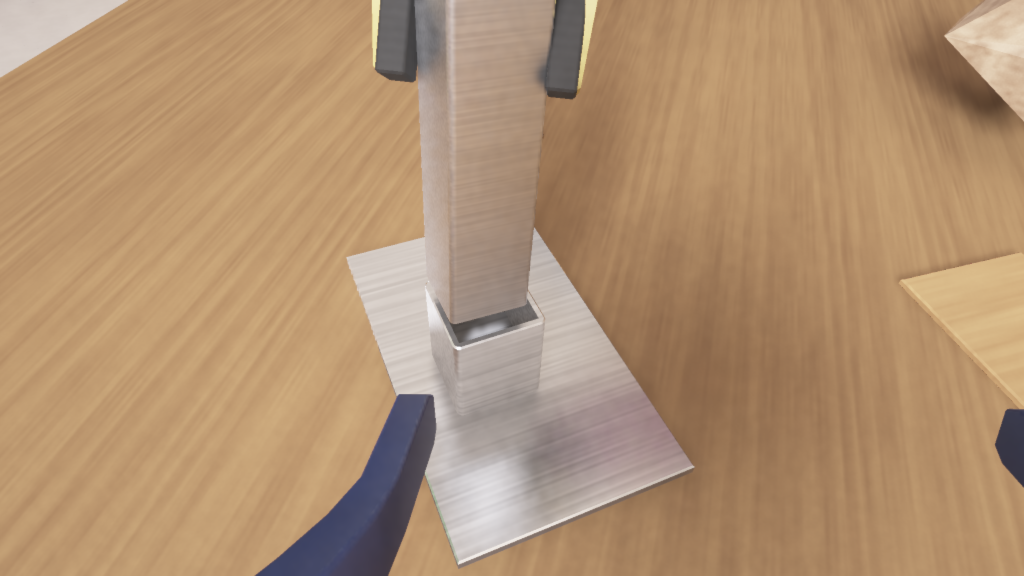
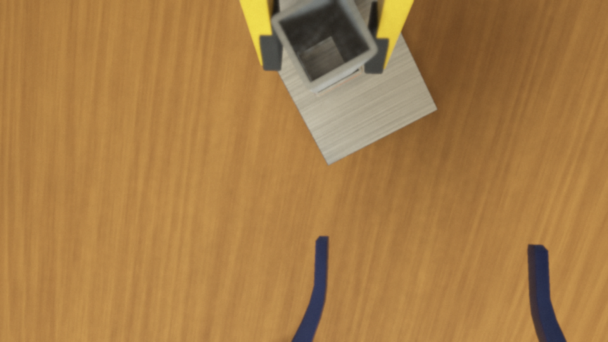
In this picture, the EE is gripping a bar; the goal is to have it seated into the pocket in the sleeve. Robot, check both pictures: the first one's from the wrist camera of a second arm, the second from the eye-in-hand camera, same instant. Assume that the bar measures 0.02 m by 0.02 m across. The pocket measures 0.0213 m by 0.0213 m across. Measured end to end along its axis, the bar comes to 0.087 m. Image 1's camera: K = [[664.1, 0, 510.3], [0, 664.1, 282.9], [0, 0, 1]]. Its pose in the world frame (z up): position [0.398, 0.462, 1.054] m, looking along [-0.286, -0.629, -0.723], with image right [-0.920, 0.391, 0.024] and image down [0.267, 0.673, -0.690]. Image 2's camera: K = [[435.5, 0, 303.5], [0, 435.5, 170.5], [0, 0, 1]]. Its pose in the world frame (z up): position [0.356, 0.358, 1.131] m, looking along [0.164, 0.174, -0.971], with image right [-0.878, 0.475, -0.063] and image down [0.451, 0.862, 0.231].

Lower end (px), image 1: [475, 287]
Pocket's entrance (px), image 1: [484, 300]
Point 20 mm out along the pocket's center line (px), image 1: [483, 243]
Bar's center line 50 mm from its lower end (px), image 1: [480, 104]
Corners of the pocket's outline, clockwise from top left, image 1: [431, 283], [506, 262], [538, 318], [459, 343]
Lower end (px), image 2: [323, 63]
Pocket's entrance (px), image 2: [327, 60]
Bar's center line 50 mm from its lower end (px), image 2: [323, 51]
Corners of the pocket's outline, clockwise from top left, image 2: [295, 50], [337, 27], [359, 70], [317, 92]
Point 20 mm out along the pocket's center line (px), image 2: [327, 59]
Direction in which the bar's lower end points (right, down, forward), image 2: [0.04, -0.17, 0.99]
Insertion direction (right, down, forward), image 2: [0.06, -0.23, 0.97]
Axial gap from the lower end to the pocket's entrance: 5.8 mm
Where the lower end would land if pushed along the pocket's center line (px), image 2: [323, 63]
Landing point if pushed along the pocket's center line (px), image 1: [476, 303]
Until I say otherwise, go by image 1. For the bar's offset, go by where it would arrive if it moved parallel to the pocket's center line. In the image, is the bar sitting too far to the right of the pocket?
No
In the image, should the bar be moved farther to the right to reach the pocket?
Yes
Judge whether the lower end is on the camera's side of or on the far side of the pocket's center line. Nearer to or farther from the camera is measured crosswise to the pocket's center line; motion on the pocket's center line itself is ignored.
Camera's side
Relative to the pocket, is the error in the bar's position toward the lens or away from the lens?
Toward the lens
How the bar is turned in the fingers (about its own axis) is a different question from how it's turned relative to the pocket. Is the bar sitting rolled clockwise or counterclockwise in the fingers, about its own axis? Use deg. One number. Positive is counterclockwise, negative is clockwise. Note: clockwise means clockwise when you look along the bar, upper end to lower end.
30
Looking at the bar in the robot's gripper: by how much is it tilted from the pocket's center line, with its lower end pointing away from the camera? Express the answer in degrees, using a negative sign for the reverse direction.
-4
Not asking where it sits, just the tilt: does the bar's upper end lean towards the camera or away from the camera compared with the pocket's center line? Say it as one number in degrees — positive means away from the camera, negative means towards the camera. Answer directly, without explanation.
4
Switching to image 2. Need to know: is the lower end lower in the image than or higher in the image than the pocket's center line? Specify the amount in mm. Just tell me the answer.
Lower, 1.1 mm
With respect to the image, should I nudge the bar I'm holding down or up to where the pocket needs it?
up
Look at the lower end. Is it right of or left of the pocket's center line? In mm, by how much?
Left, 1.9 mm
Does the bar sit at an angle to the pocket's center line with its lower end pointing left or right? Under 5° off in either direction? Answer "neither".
neither
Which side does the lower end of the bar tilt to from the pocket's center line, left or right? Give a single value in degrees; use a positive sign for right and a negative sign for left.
-1
